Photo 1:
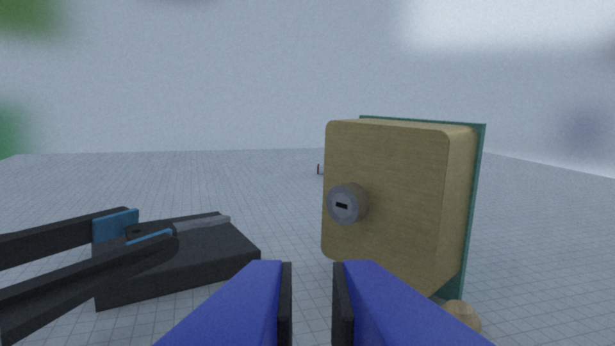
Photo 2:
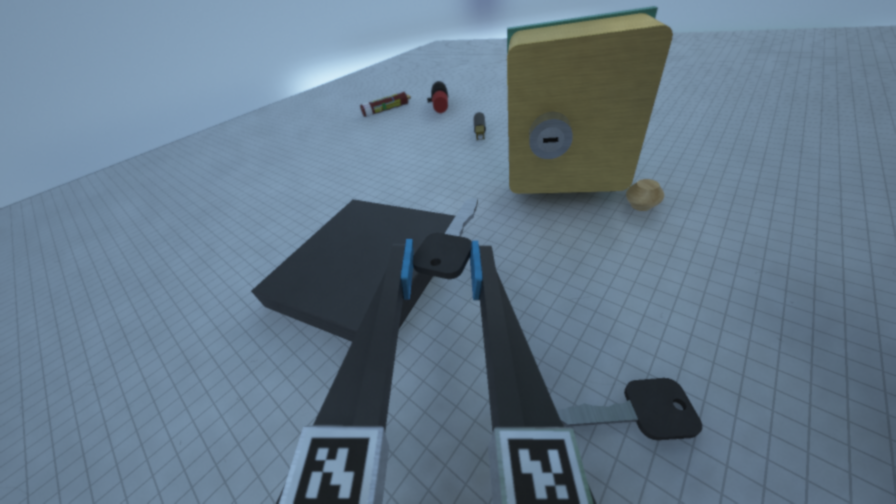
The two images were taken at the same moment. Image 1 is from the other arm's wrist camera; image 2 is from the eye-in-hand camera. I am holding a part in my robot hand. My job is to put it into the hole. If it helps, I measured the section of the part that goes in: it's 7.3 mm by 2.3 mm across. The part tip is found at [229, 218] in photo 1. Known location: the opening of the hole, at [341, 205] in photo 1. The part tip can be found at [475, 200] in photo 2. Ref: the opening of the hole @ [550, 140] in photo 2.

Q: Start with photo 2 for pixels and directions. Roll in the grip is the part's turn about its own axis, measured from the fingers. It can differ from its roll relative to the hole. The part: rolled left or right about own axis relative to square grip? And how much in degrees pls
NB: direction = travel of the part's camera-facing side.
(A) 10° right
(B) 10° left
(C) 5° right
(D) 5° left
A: B
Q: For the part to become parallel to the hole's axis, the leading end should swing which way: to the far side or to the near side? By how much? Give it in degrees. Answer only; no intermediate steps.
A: 1° to the far side
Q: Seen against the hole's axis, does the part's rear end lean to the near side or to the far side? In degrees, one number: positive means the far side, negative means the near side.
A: +1
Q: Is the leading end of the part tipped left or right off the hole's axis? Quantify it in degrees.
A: 13° right
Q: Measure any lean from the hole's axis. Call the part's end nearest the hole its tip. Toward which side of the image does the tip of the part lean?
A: Right
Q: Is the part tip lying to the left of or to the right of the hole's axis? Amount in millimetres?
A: 33.7 mm left
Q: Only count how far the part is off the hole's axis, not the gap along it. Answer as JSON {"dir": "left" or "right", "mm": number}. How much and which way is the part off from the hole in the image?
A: {"dir": "left", "mm": 33.7}
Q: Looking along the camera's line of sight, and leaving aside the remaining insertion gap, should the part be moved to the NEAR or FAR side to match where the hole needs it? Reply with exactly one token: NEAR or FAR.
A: NEAR
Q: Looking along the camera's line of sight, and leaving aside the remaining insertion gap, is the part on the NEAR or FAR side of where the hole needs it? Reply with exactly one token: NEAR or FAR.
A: FAR
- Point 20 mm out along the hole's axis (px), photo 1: [315, 213]
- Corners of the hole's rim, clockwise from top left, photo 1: [336, 201], [347, 204], [347, 209], [335, 206]
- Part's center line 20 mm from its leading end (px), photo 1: [189, 225]
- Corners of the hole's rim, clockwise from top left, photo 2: [543, 138], [558, 137], [558, 142], [542, 143]
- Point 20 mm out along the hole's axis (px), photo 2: [552, 158]
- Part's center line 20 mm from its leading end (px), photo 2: [459, 227]
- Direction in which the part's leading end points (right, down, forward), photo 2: [0.39, -0.66, 0.64]
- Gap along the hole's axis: 45.7 mm
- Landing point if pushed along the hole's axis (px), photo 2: [485, 153]
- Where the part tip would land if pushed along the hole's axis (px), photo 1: [295, 200]
